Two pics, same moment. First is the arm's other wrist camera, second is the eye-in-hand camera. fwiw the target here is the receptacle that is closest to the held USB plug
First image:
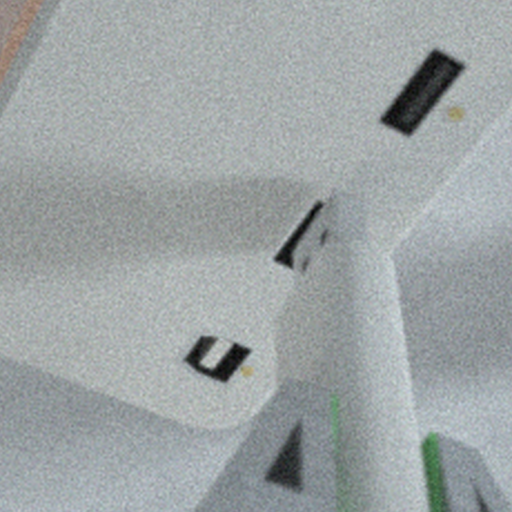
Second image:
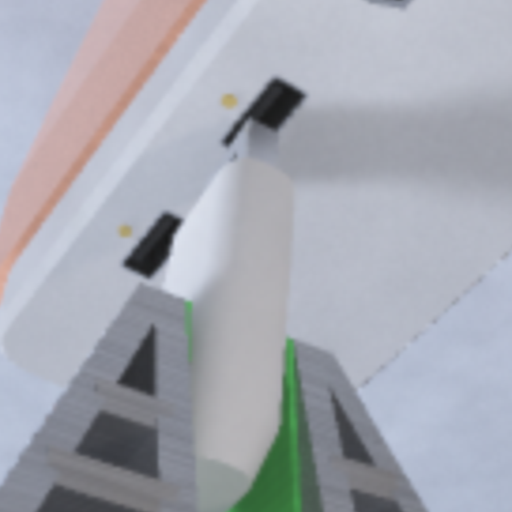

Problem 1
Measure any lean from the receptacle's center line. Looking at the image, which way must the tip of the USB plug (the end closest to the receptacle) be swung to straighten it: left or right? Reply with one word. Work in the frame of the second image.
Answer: left

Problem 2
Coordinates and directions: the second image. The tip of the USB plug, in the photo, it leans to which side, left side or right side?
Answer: right

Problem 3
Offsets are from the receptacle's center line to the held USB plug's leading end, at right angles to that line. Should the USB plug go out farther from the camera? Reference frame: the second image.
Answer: No

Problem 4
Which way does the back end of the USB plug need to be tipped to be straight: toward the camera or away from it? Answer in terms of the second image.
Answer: The back end needs to be tipped away from the camera.

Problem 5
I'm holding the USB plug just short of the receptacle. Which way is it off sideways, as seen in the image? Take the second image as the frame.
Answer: Left.

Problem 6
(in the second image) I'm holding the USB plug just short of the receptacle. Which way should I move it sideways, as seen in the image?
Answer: Right.

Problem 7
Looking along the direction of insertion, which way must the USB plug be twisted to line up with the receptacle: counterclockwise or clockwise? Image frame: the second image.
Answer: clockwise
